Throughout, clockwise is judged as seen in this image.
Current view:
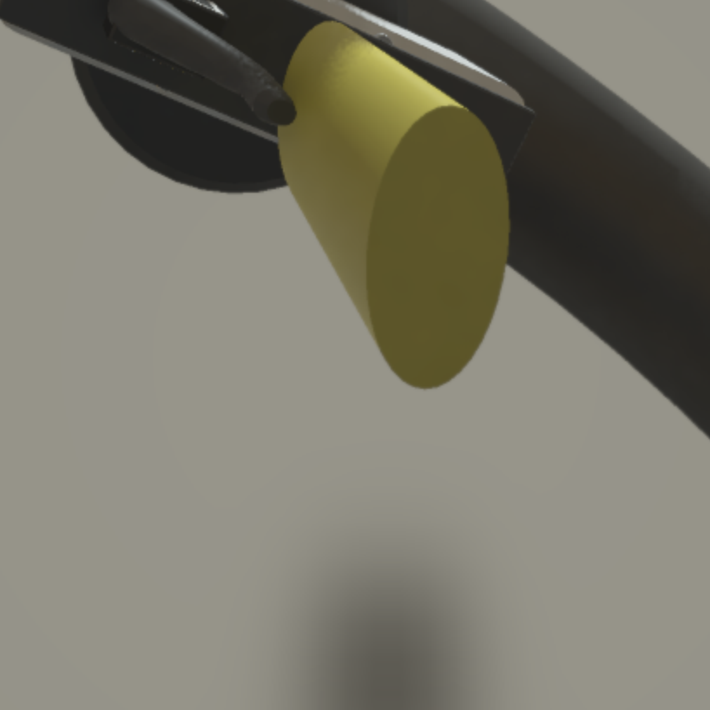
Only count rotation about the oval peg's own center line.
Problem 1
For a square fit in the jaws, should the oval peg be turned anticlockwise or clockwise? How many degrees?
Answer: 21° clockwise
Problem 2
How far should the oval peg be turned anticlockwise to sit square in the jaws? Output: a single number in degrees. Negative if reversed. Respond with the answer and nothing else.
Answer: -21
